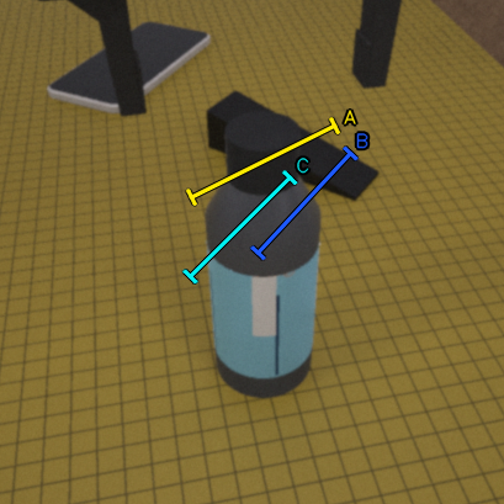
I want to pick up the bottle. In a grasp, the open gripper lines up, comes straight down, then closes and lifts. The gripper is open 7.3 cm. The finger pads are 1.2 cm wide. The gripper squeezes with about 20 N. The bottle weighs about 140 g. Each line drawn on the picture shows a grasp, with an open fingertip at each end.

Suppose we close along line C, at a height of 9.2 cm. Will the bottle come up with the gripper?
Yes.
